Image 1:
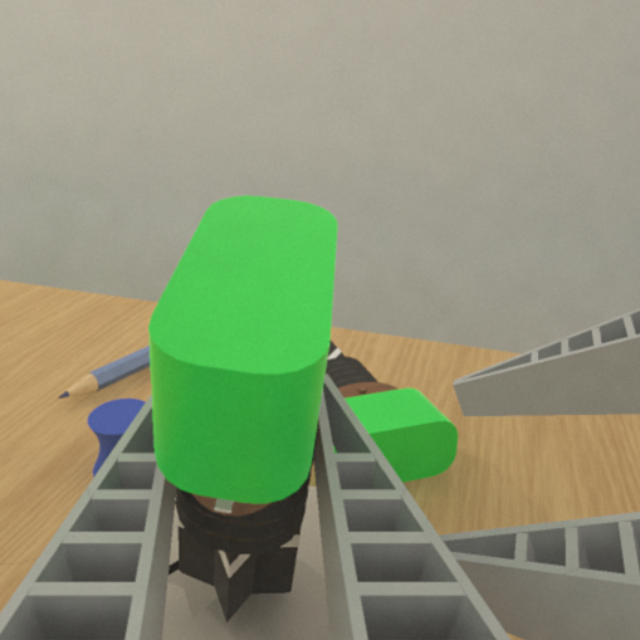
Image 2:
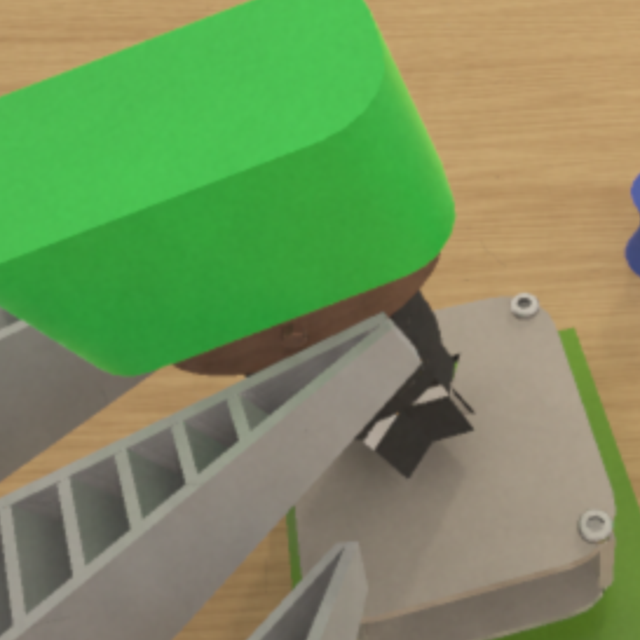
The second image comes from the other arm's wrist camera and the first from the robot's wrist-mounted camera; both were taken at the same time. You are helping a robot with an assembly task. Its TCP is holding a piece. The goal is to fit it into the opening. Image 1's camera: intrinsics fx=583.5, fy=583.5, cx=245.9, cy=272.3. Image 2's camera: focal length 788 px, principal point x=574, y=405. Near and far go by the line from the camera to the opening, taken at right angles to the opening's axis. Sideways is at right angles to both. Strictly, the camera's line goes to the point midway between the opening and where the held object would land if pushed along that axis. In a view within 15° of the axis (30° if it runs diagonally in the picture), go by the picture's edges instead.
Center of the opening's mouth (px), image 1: x=208, y=568

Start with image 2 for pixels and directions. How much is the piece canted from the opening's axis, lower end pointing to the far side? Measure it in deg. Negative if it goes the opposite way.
6

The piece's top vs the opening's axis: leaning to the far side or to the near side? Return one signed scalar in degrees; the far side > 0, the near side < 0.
-6
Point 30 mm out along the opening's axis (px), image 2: x=385, y=302
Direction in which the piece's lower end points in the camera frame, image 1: [-0.05, 0.85, 0.52]
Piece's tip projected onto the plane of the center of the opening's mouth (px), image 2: x=417, y=423
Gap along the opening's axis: 2.8 mm
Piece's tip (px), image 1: x=237, y=566
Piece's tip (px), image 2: x=415, y=416
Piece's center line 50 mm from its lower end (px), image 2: x=298, y=288
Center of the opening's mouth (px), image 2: x=415, y=394

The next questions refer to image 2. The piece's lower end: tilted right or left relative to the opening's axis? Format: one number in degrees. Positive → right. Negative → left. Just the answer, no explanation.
11

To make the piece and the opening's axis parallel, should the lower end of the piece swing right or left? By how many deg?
Left, 11 degrees
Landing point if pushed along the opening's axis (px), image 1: x=237, y=575

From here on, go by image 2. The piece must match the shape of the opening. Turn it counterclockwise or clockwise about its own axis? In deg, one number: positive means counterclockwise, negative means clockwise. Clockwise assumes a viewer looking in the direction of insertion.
-2

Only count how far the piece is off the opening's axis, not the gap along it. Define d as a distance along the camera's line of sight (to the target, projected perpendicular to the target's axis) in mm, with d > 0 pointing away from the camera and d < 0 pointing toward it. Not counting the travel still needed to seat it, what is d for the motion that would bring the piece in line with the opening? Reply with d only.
7.4

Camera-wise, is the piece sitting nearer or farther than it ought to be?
nearer
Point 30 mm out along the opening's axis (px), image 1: x=201, y=467
